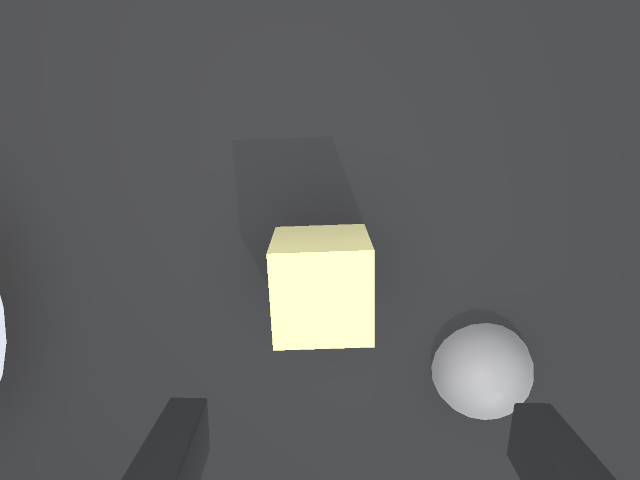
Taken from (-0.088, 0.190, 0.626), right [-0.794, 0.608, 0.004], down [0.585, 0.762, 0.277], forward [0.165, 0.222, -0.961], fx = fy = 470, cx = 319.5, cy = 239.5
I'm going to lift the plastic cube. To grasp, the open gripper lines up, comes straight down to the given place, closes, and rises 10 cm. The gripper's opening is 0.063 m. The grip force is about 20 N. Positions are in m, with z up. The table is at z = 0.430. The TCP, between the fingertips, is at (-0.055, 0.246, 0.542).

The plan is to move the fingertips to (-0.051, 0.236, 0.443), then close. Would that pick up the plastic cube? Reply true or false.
true

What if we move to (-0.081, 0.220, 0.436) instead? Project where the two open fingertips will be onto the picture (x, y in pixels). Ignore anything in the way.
(272, 175) and (427, 178)
